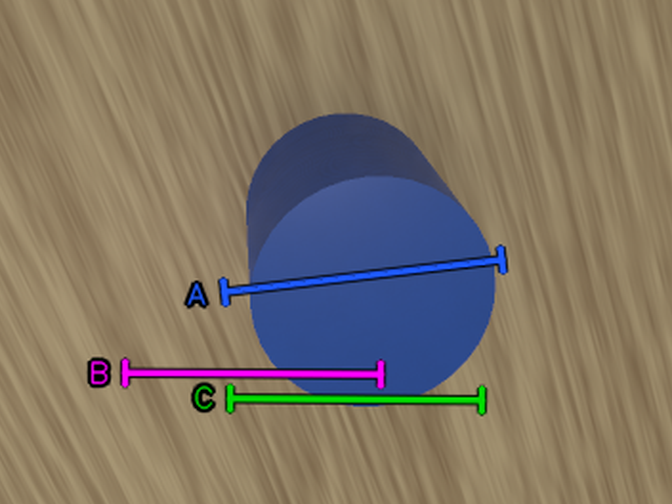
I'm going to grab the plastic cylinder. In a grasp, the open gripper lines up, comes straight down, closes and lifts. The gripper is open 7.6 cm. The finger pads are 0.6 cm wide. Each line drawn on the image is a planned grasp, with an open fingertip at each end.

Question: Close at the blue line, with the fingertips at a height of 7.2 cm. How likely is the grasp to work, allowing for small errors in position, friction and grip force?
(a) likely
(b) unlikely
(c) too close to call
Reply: a
